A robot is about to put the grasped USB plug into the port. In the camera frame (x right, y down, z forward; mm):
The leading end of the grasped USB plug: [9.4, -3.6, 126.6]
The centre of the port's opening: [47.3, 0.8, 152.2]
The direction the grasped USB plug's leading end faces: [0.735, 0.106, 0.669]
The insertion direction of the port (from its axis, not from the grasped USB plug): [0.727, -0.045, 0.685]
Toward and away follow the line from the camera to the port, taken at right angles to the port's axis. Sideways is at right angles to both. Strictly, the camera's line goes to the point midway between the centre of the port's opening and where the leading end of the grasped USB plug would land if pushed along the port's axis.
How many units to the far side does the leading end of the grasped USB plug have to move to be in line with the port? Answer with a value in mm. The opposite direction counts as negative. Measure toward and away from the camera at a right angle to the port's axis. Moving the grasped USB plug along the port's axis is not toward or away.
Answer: -7.1

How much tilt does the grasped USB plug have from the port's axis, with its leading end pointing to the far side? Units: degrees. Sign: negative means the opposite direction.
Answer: -1

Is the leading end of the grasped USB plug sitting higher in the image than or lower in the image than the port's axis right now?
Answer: higher

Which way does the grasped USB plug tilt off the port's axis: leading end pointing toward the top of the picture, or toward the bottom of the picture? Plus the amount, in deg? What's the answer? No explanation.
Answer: 9° down
